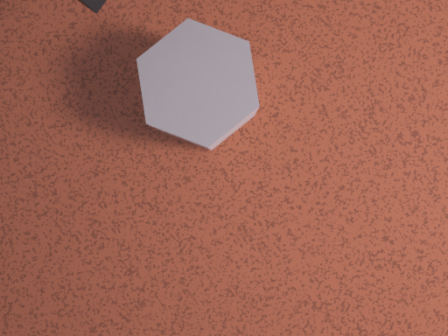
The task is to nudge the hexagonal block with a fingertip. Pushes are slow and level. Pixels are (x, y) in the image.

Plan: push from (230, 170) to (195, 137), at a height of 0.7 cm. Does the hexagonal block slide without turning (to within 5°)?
No
